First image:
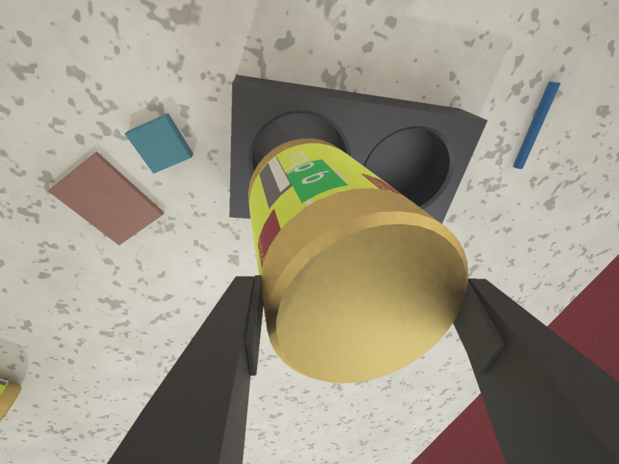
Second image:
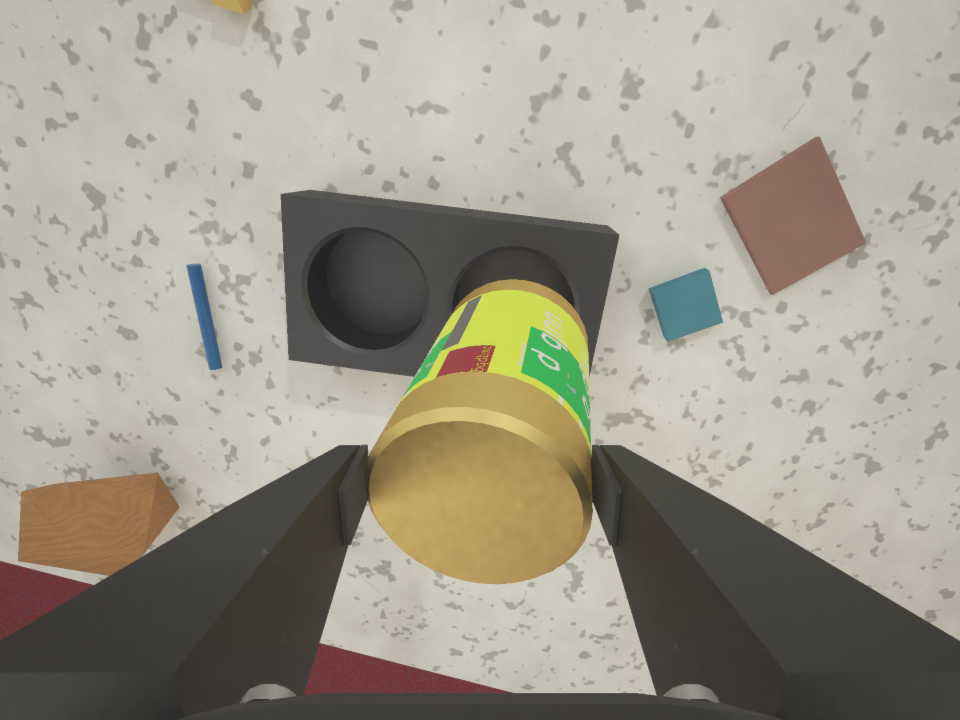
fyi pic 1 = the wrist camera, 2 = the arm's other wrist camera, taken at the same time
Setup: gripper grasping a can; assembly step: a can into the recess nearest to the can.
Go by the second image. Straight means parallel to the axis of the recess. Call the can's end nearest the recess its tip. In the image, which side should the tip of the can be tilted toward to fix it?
Left

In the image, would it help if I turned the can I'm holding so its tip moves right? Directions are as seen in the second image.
No

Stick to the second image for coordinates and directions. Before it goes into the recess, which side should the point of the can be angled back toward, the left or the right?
It should be angled back toward the left.

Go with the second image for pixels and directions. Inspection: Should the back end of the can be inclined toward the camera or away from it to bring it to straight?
The back end should be inclined 6° toward the camera.

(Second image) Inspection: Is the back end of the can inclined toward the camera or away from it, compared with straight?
The back end is inclined 6° away from the camera.

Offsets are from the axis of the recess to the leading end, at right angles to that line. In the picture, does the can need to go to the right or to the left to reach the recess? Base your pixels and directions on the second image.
It needs to go to the left.
